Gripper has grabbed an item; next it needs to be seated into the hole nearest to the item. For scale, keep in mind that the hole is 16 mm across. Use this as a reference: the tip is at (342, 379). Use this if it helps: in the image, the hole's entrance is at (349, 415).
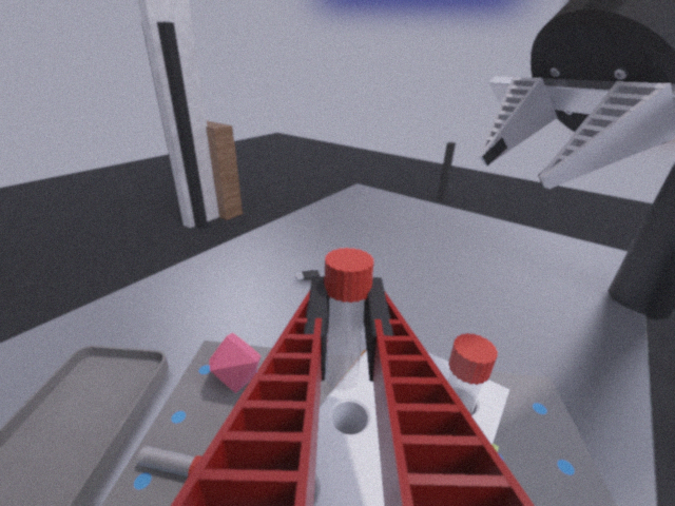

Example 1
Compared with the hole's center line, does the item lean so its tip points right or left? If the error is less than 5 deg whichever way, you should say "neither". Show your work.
Tip at (342, 379)
50 mm back along its center line: (348, 279)
If it were straight, that would be at (347, 281)
The difference has a component of 0.2 px right
At about 2.81 px/mm, that's 0.2 / 2.81 = 0.1 mm
Its back end leans asin(0.1 / 50) = 0° that way
So: neither
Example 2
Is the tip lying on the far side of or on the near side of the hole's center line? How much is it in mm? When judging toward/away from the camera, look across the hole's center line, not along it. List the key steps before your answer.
Tip at (342, 379), hole at (349, 415)
Gap along the axis ≈ 15.5 mm
Pushed straight in, it lands at (340, 402)
Its miss has a component of 12.2 px to the far side
Scale that way ≈ 1.99 px/mm
Offset = 12.2 / 1.99 = 6.1 mm
So: far side, 6.1 mm
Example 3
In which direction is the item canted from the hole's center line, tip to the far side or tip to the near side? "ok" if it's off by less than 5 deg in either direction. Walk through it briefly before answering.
Tip at (342, 379)
50 mm back along its center line: (348, 279)
If it were straight, that would be at (347, 281)
The difference has a component of 2.1 px to the far side
At about 1.57 px/mm, that's 2.1 / 1.57 = 1.3 mm
Its back end leans asin(1.3 / 50) = 1° that way, so its tip points to the near side
So: ok
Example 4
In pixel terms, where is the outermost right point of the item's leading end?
(356, 380)
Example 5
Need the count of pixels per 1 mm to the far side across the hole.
2.1
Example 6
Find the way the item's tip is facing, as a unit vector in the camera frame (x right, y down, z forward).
[-0.03, 0.88, 0.48]
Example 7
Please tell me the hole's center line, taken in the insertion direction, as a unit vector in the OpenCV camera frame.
[-0.03, 0.87, 0.50]
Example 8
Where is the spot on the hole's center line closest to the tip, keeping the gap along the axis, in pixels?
(351, 391)
